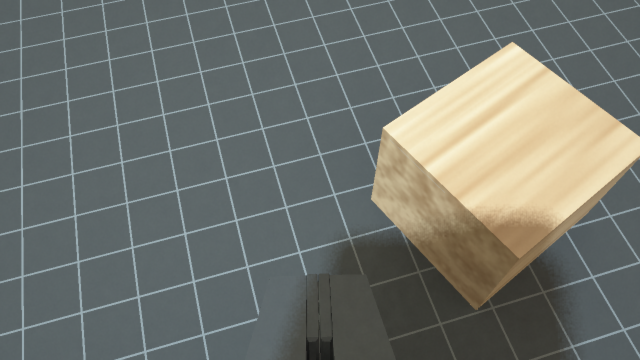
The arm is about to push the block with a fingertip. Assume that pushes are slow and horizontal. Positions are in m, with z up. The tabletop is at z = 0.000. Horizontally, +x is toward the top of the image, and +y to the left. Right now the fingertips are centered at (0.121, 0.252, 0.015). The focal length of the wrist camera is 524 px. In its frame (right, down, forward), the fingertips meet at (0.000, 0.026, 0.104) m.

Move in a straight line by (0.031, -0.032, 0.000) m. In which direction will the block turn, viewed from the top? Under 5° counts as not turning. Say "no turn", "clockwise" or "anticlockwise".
clockwise

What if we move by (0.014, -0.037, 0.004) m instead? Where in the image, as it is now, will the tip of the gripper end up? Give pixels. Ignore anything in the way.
(501, 237)

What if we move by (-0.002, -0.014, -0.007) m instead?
(384, 329)
